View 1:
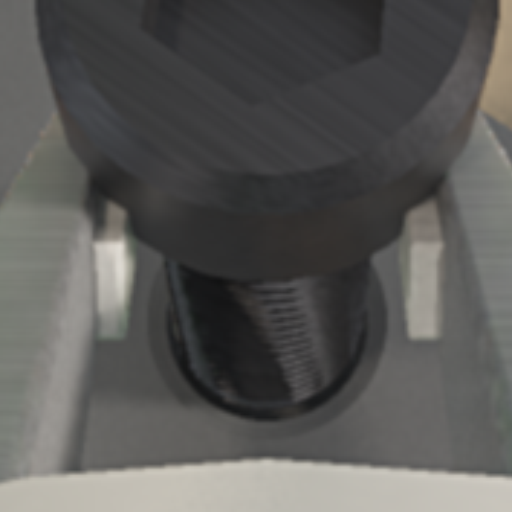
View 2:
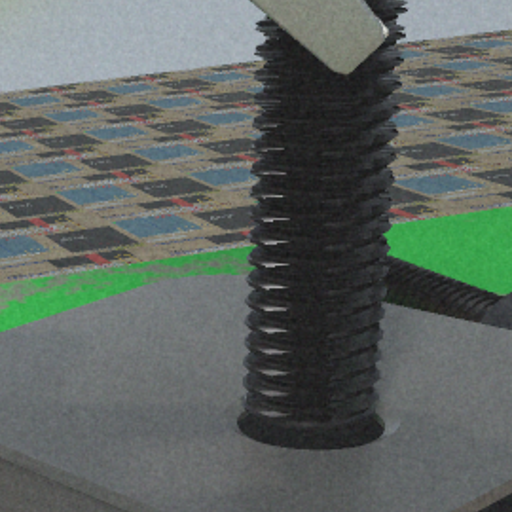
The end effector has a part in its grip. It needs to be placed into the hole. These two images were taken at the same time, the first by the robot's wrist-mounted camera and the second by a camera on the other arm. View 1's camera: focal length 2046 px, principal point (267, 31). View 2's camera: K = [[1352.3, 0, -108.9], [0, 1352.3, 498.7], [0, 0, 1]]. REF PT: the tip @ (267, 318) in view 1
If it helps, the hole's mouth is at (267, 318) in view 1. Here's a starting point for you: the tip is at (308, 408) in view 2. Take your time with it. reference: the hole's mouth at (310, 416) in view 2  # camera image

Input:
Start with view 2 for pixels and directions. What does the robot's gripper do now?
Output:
It's lined up and straight, so guide it straight in.
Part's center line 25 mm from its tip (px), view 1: (267, 251)
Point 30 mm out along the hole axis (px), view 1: (267, 236)
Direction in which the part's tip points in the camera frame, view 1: [0.00, 0.38, 0.93]
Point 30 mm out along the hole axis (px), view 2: (321, 220)
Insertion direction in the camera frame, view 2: [0.08, 0.90, 0.42]
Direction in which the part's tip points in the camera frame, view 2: [0.08, 0.90, 0.42]
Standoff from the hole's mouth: 1 mm
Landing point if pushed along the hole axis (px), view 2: (308, 416)
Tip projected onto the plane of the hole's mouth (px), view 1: (267, 321)
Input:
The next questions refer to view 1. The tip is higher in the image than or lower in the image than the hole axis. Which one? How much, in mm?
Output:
0 mm
